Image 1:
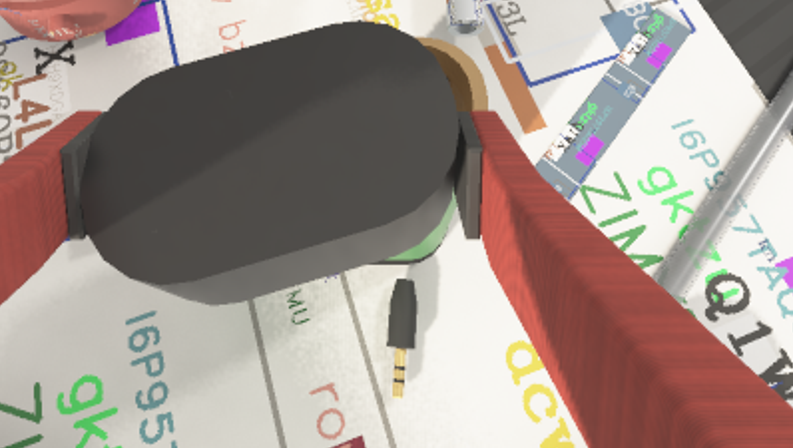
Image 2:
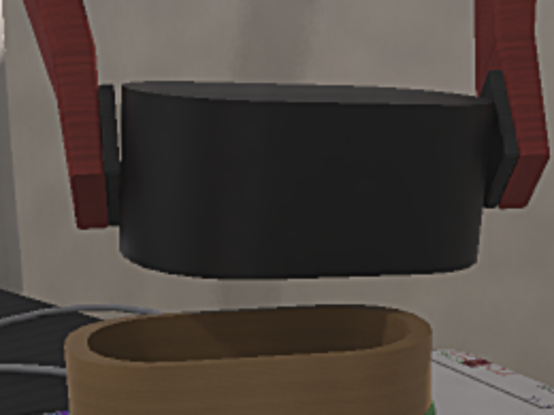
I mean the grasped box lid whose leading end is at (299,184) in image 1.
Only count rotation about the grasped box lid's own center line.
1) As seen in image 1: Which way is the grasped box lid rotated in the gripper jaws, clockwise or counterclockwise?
counterclockwise
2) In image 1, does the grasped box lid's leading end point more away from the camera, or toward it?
away
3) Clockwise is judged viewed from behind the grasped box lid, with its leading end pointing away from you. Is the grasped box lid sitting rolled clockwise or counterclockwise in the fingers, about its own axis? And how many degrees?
15 deg counterclockwise
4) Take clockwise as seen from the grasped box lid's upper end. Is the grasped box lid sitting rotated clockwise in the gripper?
no
